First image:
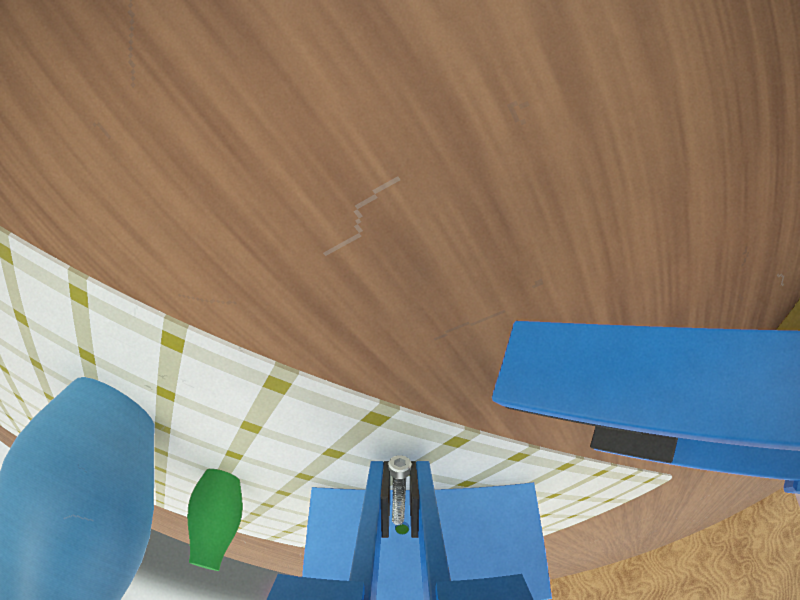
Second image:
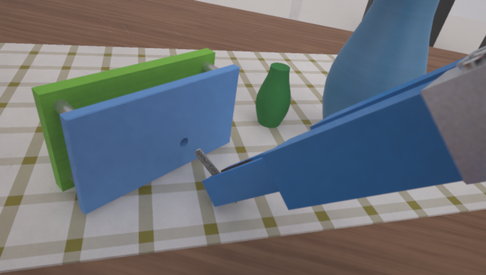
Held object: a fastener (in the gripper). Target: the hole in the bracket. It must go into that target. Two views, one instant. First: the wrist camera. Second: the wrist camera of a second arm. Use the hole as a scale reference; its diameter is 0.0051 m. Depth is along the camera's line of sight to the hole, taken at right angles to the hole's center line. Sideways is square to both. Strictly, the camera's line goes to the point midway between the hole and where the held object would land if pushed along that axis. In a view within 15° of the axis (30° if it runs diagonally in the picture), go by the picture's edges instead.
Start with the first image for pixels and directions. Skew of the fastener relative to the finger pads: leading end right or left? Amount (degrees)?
1° left
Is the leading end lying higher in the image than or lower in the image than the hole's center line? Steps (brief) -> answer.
Leading end at x=398, y=520, hole at x=402, y=527
Gap along the axis ≈ 8.2 mm
Pushed straight in, it lands at x=398, y=526
Its miss has a component of 1.9 px up in the image
Scale that way ≈ 2.66 px/mm
Offset = 1.9 / 2.66 = 0.7 mm
=> higher
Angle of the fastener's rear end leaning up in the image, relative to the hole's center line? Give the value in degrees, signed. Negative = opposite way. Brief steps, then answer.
Leading end at x=398, y=520
30 mm back along its center line: x=399, y=463
If it were straight, that would be at x=397, y=492
The difference has a component of 31.0 px up in the image
At about 3.41 px/mm, that's 31.0 / 3.41 = 9.1 mm
Its rear end leans asin(9.1 / 30) = 18° that way, so its leading end points down in the image
=> 18
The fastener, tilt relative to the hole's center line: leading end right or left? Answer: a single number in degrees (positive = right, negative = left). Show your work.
Leading end at x=398, y=520
30 mm back along its center line: x=399, y=463
If it were straight, that would be at x=397, y=492
The difference has a component of 2.5 px right
At about 3.79 px/mm, that's 2.5 / 3.79 = 0.7 mm
Its rear end leans asin(0.7 / 30) = 1° that way, so its leading end points left
=> -1
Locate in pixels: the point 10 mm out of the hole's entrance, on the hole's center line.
x=402, y=521
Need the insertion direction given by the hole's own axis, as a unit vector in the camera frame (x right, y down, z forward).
[0.00, 0.74, 0.67]
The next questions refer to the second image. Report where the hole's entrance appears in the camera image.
x=184, y=142
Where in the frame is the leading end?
x=197, y=151
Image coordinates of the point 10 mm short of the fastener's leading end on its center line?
x=210, y=166
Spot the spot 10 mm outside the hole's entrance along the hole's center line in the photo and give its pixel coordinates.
x=197, y=153
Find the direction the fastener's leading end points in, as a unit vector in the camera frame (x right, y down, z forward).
[-0.63, -0.70, 0.32]
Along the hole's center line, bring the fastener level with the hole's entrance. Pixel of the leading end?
x=186, y=142
